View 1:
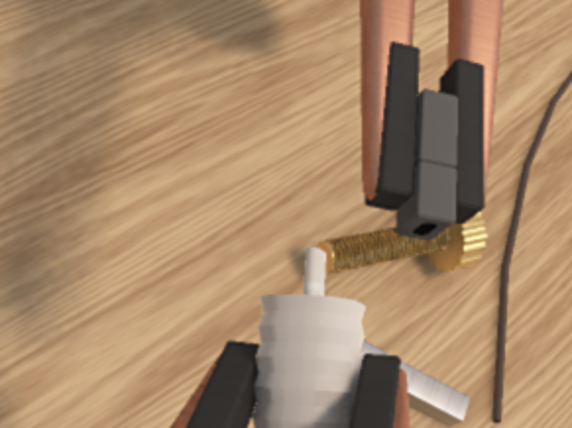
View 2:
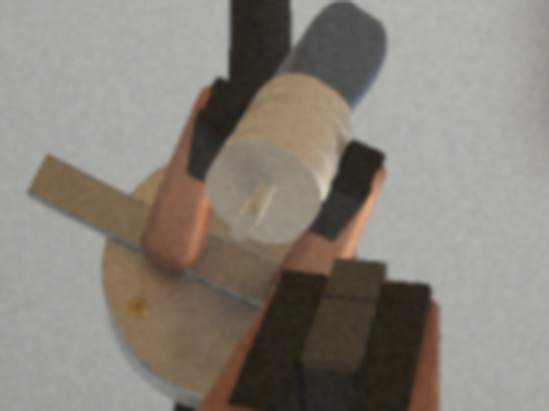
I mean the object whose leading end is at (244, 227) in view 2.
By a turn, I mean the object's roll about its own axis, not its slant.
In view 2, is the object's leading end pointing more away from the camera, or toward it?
toward
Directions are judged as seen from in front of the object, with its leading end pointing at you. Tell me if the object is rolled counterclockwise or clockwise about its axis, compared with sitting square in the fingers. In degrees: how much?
9° clockwise
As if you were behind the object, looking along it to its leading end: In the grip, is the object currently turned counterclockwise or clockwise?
counterclockwise
